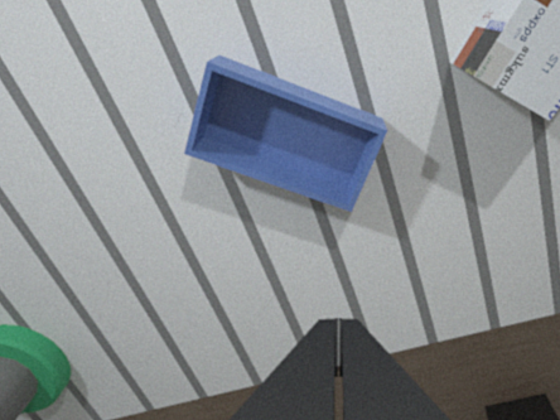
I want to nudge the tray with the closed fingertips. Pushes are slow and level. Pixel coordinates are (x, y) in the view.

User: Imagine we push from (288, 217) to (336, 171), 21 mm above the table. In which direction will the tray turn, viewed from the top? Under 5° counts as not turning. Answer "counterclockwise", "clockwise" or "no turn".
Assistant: counterclockwise
